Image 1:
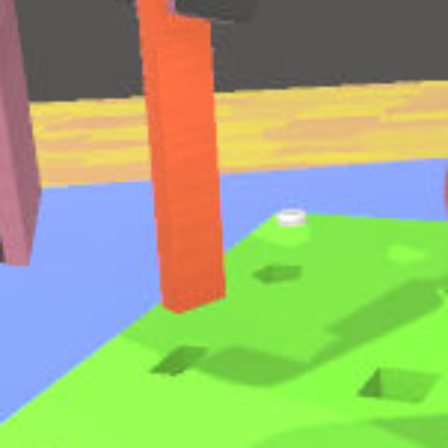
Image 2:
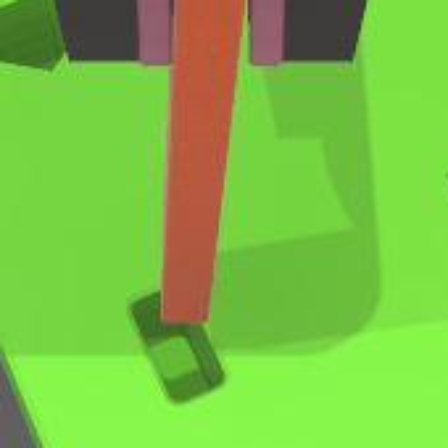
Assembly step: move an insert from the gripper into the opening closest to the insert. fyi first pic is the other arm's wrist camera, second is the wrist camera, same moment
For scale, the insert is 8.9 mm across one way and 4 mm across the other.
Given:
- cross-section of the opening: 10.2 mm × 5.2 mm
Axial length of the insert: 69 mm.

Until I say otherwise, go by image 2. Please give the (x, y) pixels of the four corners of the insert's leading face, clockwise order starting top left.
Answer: (161, 225), (208, 226), (208, 324), (160, 324)

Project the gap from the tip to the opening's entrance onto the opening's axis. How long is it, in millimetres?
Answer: 8 mm

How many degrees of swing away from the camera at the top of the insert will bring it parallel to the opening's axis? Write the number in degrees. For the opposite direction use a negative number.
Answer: -1.2

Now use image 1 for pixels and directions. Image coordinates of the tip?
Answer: (194, 302)

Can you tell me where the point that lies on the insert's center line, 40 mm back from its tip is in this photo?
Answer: (174, 20)

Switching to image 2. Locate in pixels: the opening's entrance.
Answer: (177, 340)

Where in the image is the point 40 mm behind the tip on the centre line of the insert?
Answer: (203, 34)

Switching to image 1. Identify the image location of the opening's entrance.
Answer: (179, 358)

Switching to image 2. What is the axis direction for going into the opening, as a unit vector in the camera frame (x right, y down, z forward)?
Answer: [0.00, 0.46, 0.89]

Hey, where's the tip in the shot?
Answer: (184, 274)

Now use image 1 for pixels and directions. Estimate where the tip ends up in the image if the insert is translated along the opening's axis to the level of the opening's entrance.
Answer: (200, 352)

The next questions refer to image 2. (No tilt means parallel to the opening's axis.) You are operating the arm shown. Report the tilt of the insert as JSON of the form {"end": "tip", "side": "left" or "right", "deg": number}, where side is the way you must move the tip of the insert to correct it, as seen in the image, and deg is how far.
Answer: {"end": "tip", "side": "right", "deg": 2.5}

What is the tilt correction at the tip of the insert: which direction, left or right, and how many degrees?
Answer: Right, 2.5°

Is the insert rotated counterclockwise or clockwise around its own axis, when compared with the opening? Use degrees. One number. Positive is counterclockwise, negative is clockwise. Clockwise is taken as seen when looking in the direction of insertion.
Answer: -24.4

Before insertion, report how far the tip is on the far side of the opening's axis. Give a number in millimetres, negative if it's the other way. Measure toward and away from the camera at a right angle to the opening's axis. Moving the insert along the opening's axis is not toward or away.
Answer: 3

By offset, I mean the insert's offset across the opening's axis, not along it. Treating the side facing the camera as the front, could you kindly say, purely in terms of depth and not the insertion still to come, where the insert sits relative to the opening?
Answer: Behind it

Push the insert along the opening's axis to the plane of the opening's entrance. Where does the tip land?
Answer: (186, 306)

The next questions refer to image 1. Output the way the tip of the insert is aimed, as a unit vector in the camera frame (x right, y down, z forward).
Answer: [0.05, 0.93, 0.37]

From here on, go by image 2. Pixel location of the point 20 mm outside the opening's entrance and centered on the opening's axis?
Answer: (173, 255)

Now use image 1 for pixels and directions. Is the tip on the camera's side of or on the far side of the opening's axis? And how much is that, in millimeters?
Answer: Far side, 1 mm

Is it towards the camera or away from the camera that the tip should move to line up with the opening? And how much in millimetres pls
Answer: Towards, 1 mm
